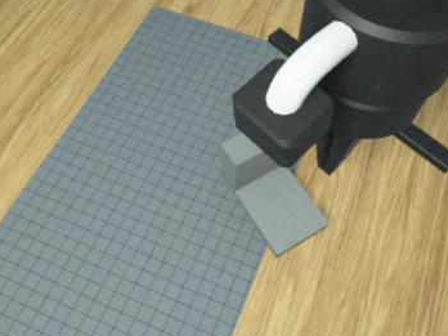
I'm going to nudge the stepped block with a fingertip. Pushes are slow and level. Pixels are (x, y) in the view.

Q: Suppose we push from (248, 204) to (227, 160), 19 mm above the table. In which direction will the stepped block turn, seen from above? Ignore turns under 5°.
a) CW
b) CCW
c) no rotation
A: a
